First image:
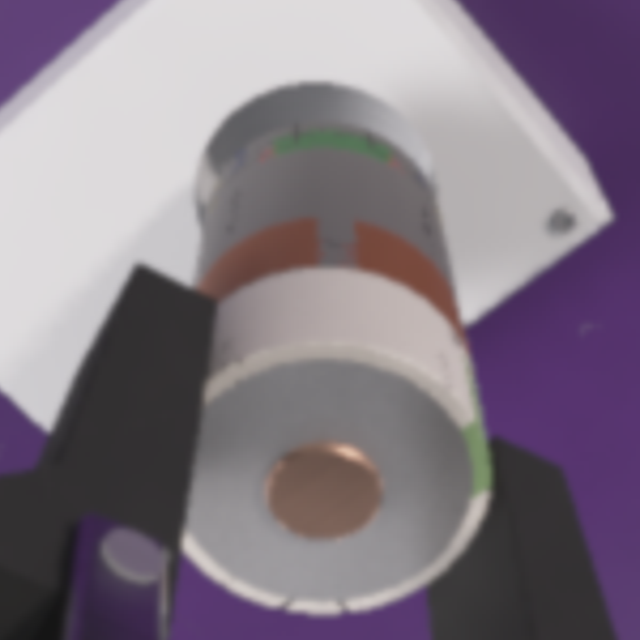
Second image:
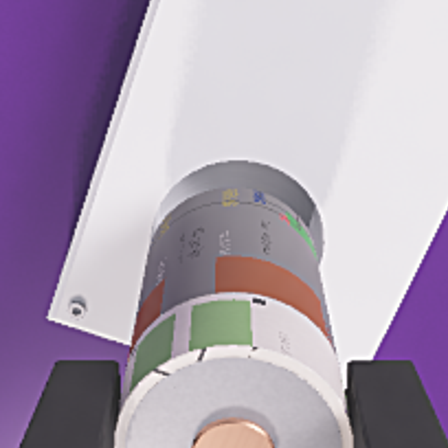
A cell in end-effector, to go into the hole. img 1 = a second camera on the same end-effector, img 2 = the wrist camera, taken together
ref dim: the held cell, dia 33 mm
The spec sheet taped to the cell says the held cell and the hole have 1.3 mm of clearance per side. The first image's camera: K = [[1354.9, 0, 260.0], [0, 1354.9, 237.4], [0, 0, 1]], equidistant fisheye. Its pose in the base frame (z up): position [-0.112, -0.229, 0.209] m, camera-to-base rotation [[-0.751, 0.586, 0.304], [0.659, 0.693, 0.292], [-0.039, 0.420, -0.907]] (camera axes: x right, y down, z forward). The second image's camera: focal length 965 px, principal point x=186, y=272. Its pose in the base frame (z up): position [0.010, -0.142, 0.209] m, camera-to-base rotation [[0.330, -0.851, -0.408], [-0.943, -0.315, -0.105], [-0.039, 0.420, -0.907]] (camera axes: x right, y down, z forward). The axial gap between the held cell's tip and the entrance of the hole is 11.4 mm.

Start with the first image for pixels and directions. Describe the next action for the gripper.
Shift the cell 1.1 mm left. Then guide it straight in.
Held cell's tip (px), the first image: x=322, y=232
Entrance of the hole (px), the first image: x=315, y=196
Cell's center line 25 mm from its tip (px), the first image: x=323, y=317
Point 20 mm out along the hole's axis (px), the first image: x=315, y=255
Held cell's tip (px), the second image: x=231, y=266
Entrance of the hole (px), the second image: x=237, y=243
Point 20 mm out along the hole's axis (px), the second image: x=238, y=285
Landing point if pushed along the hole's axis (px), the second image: x=231, y=243
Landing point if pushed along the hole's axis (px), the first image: x=322, y=199
